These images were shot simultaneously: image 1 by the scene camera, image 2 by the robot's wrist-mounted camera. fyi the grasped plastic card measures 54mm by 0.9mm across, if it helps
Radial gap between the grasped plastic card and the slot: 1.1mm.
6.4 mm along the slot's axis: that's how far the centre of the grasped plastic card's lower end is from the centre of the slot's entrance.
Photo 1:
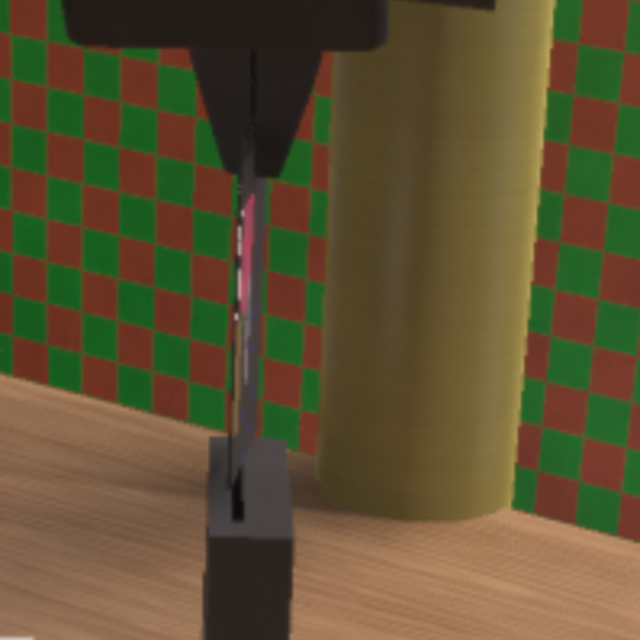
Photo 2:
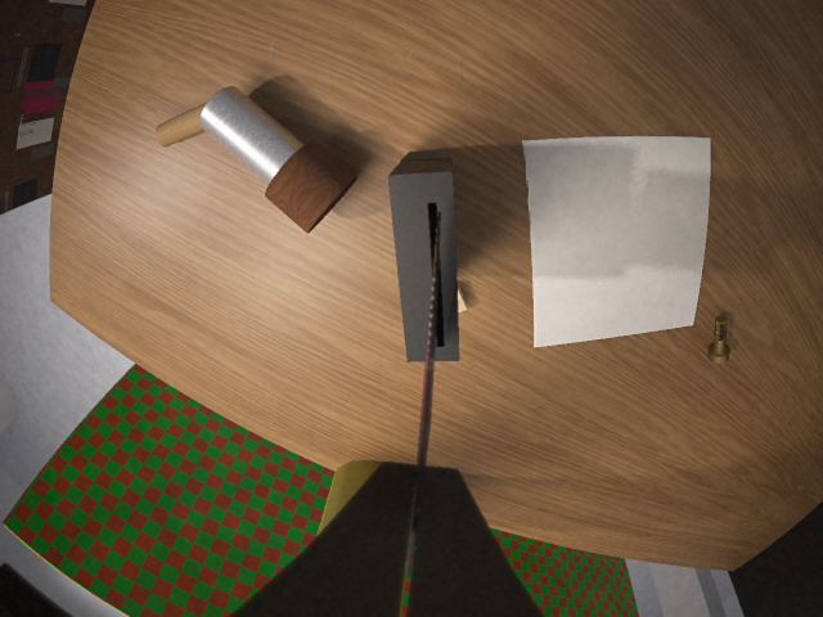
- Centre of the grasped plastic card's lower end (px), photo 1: (242, 459)
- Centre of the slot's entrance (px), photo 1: (236, 482)
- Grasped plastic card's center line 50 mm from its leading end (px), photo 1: (249, 268)
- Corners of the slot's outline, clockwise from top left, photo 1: (230, 445), (241, 445), (244, 522), (231, 521)
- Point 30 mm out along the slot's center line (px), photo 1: (240, 371)
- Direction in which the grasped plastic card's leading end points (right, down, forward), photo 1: [-0.10, 0.92, 0.37]
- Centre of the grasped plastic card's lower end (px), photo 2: (433, 288)
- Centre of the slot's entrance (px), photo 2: (436, 280)
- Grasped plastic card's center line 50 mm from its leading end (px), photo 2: (425, 387)
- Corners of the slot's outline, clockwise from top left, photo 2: (427, 202), (436, 202), (444, 346), (436, 346)
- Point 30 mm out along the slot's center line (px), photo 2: (434, 322)
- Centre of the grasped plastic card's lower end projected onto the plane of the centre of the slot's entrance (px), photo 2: (433, 280)
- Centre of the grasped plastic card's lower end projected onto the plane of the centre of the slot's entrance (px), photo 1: (241, 482)

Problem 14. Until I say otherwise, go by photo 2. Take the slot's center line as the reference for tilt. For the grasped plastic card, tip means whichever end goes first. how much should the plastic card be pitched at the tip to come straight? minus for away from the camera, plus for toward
-2.8°

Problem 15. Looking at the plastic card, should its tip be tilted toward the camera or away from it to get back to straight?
away

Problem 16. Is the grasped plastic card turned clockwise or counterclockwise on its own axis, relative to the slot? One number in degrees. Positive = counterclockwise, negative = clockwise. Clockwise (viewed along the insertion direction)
-7.9

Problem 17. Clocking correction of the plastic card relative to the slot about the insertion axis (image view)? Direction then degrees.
CCW 7.9 deg

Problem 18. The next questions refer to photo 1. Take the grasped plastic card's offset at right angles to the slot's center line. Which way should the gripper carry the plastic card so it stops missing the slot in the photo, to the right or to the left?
It should carry it to the left.

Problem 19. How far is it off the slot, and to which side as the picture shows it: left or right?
1.2 mm to the right
